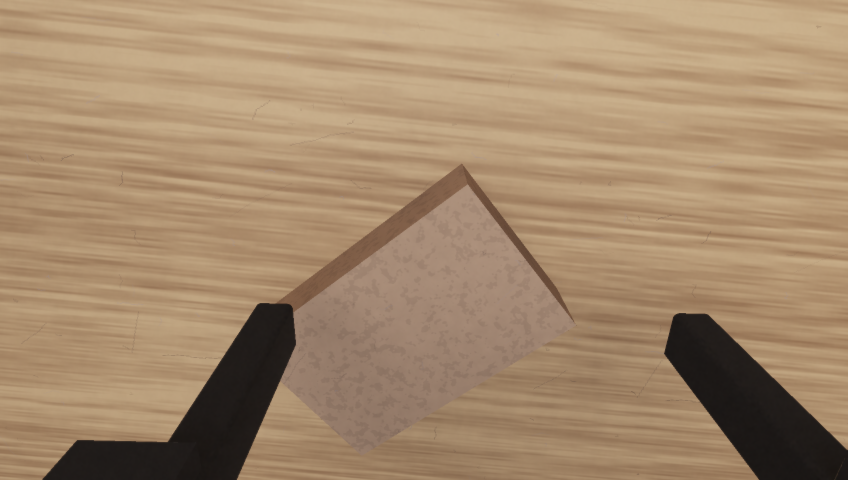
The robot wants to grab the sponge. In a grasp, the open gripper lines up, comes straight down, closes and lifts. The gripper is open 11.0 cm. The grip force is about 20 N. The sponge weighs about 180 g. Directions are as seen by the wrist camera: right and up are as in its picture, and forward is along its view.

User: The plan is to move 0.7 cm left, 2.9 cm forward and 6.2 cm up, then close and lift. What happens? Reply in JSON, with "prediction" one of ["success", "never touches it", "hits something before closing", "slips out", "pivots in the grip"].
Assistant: {"prediction": "never touches it"}
